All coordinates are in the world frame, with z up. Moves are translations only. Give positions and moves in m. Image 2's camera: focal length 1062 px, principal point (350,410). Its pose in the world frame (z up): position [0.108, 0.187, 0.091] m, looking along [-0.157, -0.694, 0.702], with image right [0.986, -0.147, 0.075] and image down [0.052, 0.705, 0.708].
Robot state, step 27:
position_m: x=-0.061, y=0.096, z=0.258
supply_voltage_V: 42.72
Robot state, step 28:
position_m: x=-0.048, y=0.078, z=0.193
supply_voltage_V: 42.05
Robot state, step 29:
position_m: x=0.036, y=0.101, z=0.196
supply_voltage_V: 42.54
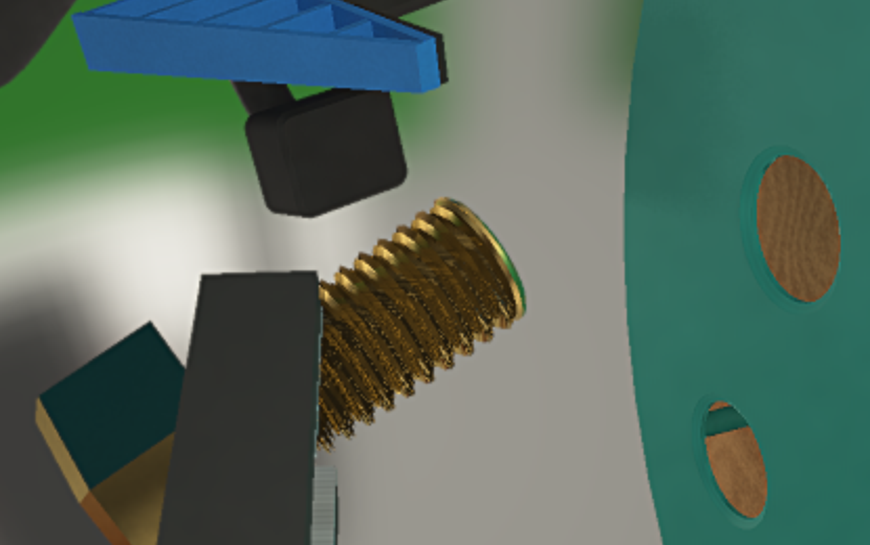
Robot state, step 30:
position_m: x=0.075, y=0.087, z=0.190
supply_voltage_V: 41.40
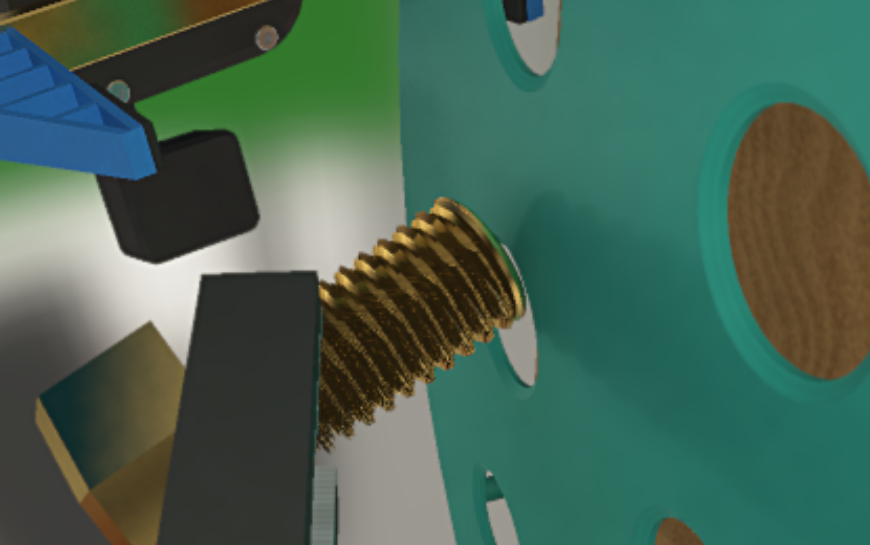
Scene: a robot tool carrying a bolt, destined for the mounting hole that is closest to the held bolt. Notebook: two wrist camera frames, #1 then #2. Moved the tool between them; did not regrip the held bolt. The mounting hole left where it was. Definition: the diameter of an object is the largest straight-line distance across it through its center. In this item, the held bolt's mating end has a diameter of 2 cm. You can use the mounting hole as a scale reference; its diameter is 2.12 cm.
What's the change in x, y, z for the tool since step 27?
x=0.136, y=-0.009, z=-0.068

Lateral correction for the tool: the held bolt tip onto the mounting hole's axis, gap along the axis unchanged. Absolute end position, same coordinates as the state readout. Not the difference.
x=0.075, y=0.087, z=0.202
